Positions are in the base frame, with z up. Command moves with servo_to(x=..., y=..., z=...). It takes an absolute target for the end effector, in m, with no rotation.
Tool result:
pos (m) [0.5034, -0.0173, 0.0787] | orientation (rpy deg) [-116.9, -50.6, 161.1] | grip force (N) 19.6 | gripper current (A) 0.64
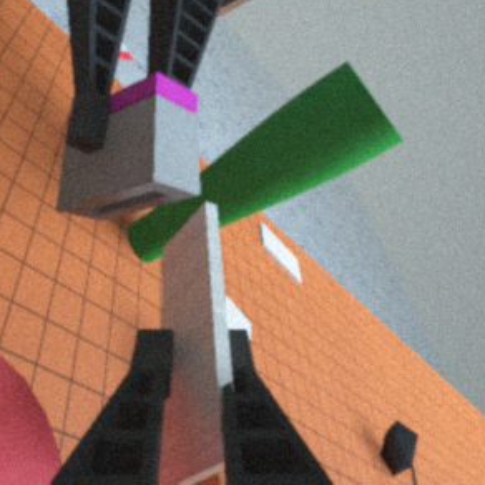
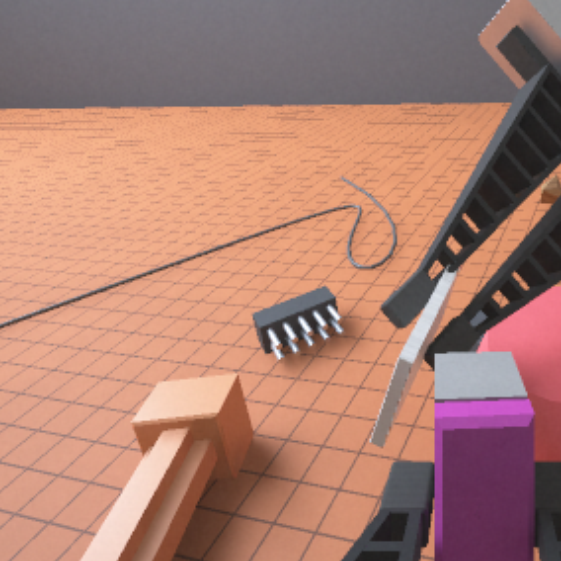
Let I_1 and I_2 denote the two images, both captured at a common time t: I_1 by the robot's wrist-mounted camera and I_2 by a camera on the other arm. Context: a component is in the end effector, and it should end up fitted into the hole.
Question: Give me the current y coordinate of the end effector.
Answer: -0.0173
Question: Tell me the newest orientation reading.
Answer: [-116.9, -50.6, 161.1]
